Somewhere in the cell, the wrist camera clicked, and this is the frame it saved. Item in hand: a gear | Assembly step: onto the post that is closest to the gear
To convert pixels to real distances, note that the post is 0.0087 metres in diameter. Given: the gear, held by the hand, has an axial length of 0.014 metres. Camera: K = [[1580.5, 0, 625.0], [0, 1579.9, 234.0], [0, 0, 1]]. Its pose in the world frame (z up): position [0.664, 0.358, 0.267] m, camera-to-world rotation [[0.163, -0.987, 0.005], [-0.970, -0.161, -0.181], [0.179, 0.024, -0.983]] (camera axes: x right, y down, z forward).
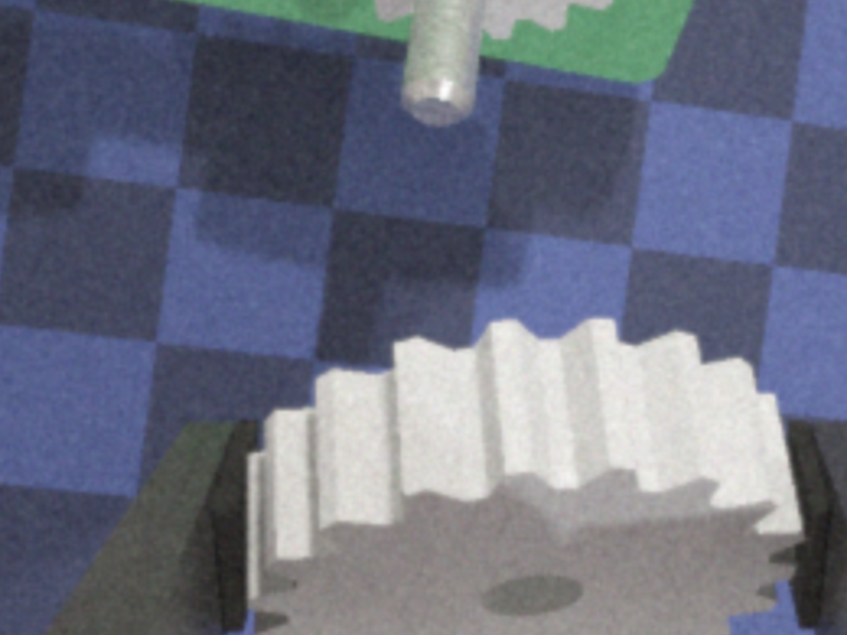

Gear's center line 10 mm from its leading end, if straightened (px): (510, 555)

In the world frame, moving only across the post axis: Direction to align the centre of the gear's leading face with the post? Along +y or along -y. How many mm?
12 mm +y

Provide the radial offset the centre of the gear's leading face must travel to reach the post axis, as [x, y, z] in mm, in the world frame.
[-4.6, 11.9, -6.9]

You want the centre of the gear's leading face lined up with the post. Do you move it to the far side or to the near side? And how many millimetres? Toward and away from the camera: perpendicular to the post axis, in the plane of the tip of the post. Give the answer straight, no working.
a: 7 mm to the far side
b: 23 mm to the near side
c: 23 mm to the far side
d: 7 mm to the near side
a

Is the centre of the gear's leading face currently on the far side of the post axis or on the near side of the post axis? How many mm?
7 mm to the near side
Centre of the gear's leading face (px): (518, 459)

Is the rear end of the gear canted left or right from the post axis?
Right

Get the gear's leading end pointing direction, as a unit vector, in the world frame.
[0.79, 0.16, -0.60]
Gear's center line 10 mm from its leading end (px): (528, 553)

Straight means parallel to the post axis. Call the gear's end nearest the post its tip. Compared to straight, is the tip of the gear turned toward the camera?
No

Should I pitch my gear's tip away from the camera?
No.
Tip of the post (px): (435, 112)
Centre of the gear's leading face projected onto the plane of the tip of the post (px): (548, 88)
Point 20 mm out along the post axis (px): (417, 255)
